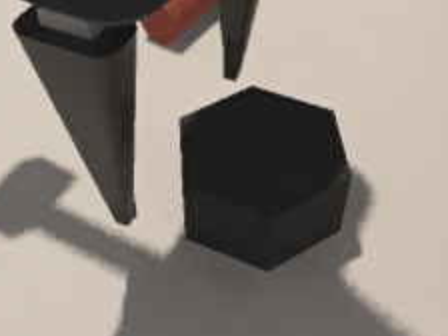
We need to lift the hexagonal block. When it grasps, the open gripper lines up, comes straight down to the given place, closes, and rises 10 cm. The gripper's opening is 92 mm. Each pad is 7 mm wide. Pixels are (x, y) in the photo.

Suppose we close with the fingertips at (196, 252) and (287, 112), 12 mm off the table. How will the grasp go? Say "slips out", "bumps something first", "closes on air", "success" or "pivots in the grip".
success
